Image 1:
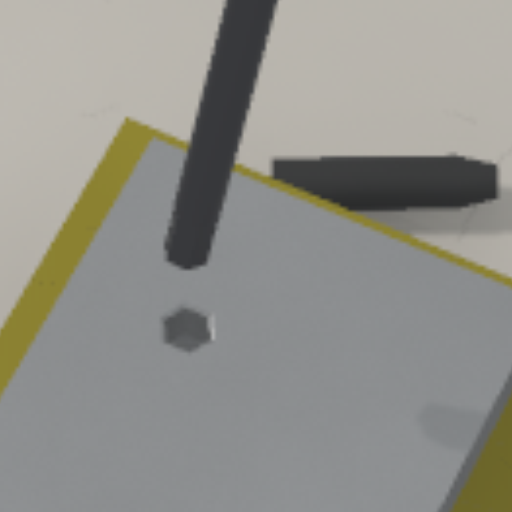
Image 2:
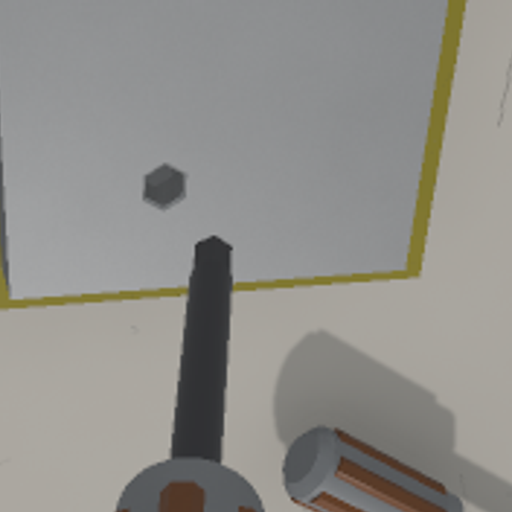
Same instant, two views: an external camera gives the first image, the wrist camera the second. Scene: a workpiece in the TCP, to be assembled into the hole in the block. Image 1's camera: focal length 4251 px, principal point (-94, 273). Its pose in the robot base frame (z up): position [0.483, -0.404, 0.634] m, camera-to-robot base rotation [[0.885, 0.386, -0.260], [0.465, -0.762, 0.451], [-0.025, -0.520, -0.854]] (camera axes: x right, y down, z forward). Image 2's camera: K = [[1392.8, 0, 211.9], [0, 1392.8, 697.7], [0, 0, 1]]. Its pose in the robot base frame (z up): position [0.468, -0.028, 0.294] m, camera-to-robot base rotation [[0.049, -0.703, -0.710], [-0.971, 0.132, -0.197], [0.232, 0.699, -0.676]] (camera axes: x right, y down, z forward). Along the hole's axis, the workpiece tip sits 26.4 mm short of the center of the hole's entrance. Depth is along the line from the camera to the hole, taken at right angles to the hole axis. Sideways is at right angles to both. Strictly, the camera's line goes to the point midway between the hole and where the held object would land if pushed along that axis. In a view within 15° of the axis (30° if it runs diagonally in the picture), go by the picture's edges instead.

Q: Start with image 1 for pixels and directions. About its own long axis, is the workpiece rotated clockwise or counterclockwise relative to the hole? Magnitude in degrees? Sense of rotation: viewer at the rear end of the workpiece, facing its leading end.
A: Clockwise, 2°

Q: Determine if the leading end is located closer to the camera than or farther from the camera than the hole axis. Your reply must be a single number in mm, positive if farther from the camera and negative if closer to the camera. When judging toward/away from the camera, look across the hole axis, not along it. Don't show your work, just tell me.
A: -2.8

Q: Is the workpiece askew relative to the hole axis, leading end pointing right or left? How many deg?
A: Left, 8°

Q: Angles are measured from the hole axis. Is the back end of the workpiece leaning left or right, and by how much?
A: Right, 8°

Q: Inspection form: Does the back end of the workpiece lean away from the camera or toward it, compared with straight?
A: The back end leans 14° away from the camera.

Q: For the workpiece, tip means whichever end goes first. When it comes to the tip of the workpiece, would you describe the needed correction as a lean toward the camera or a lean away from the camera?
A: Away

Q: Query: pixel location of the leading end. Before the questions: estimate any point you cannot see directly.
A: (185, 255)

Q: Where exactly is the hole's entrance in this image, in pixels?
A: (187, 327)

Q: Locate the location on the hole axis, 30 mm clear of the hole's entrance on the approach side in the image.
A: (194, 228)

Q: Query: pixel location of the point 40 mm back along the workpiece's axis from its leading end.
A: (234, 67)

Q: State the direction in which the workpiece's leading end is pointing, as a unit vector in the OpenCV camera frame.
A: [-0.14, 0.69, 0.71]

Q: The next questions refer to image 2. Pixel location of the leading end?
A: (213, 253)

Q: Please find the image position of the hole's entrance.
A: (165, 187)

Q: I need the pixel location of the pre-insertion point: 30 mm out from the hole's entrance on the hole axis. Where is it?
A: (201, 265)

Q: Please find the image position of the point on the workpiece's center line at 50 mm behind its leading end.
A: (200, 404)

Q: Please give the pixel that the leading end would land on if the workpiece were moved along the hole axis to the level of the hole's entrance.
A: (180, 185)

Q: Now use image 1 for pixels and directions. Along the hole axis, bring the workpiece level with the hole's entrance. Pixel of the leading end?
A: (179, 342)

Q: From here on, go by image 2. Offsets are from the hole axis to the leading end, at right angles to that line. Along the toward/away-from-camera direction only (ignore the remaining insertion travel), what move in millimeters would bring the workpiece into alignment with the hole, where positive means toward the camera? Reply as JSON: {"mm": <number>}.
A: {"mm": 1.3}

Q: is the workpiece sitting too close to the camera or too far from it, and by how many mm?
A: too far from the camera, 1.3 mm

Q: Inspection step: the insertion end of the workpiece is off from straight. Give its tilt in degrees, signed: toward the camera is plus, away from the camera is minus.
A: -9°

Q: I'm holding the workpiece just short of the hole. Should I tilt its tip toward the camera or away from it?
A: Toward the camera.
